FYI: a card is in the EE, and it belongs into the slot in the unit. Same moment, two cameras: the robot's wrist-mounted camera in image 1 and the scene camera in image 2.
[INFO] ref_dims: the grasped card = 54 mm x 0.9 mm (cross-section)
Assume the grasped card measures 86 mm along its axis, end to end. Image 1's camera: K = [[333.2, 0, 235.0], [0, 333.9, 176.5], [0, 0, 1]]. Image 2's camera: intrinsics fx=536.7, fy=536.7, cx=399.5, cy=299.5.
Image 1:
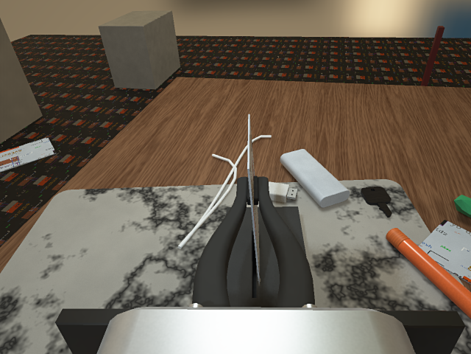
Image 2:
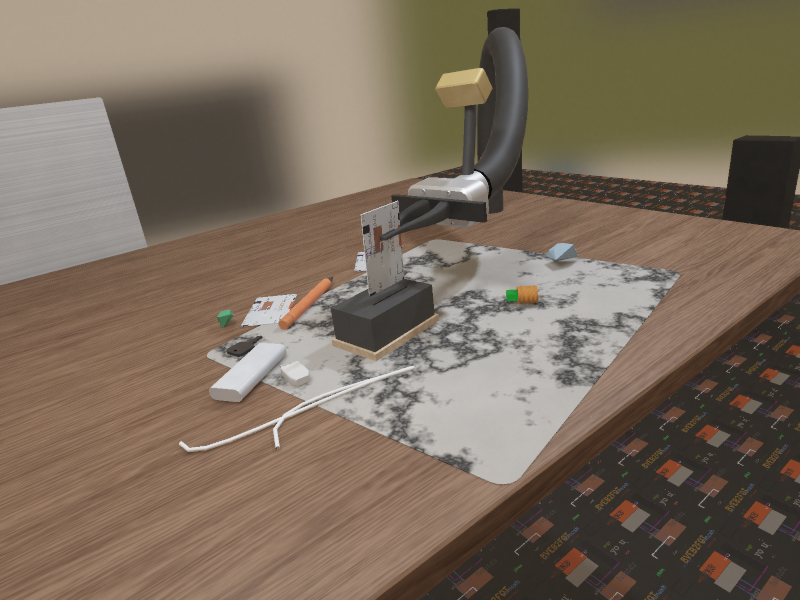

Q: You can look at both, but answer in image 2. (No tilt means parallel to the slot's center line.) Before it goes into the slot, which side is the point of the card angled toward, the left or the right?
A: It's angled toward the left.
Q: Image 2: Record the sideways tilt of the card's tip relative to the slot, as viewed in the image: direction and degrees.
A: Left, 2°
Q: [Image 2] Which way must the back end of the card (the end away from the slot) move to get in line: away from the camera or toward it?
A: Away from the camera
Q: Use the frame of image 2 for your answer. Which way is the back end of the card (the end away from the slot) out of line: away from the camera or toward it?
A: Toward it
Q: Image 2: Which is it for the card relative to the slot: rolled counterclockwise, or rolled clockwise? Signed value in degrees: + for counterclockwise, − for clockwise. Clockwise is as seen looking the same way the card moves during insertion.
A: 0
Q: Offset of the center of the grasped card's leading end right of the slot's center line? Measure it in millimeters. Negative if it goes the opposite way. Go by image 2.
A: -2.9
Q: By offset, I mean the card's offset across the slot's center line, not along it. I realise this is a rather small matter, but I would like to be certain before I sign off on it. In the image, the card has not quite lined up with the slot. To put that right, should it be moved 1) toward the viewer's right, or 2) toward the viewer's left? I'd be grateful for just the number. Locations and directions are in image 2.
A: 1
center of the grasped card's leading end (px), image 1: [258, 251]
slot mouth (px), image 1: [254, 260]
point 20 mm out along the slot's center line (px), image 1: [253, 240]
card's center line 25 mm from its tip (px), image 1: [256, 224]
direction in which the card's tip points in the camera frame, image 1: [0.10, 0.80, 0.59]
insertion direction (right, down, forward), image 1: [0.05, 0.80, 0.59]
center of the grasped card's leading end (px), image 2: [387, 287]
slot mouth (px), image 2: [390, 295]
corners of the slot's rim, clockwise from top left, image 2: [371, 304], [406, 285], [408, 286], [373, 305]
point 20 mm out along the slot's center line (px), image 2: [388, 277]
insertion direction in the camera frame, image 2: [0.10, 0.91, 0.40]
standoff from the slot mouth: 8.4 mm
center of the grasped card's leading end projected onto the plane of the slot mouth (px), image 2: [388, 294]
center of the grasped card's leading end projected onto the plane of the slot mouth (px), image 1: [258, 259]
